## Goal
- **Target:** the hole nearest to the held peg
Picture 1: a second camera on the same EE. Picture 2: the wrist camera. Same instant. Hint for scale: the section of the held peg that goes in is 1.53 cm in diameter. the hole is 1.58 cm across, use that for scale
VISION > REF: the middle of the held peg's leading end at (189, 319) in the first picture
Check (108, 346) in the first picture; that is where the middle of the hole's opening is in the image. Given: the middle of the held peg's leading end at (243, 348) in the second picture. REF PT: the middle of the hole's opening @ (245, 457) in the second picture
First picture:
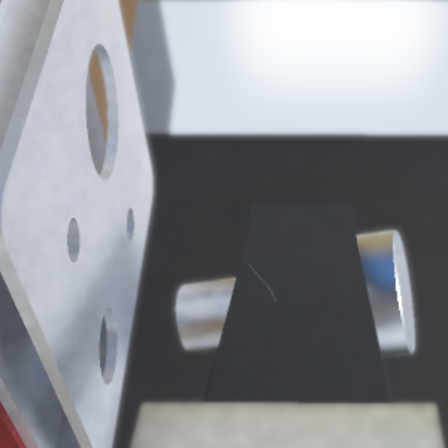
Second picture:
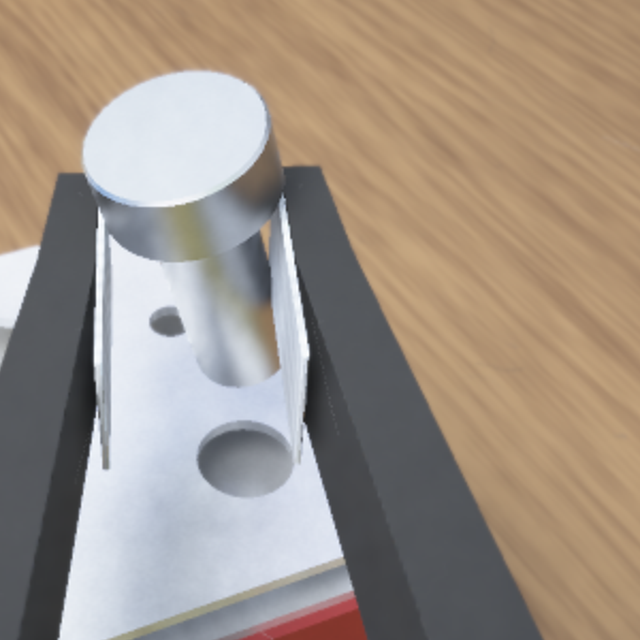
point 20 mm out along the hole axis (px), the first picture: (205, 346)
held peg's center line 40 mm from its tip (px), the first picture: (370, 296)
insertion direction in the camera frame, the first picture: [-1.00, 0.00, 0.00]
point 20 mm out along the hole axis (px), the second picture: (248, 373)
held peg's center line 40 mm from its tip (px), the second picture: (186, 172)
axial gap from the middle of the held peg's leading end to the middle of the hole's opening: 15.5 mm
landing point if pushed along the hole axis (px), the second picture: (240, 412)
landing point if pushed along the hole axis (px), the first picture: (117, 319)
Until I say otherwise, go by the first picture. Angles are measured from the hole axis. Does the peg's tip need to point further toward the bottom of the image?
No
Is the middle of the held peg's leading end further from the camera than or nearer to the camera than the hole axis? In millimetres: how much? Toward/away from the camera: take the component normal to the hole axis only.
further, 7.7 mm
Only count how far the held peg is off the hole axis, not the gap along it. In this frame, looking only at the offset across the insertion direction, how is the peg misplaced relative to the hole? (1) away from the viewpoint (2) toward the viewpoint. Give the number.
1
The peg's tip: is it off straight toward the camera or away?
Away, by 12.3°.
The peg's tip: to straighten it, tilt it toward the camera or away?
Toward, by 12.3°.
